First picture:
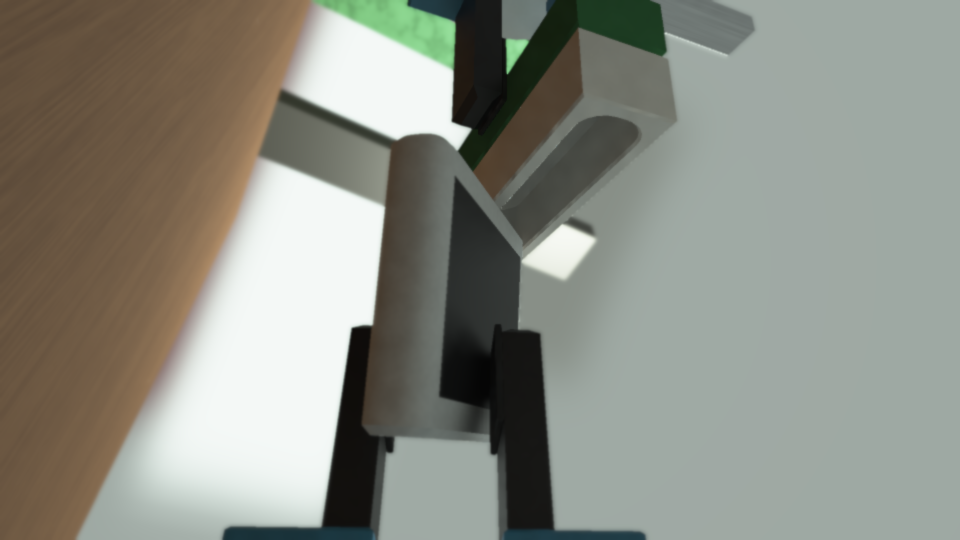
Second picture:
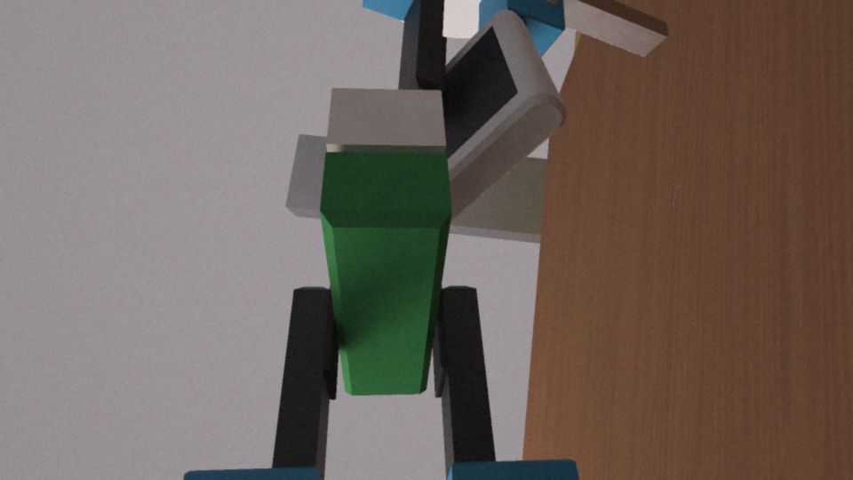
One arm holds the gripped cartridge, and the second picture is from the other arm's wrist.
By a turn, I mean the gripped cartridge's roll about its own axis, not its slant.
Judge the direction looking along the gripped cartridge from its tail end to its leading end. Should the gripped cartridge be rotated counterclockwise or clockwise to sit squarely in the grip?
clockwise
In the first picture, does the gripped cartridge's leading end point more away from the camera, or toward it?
away
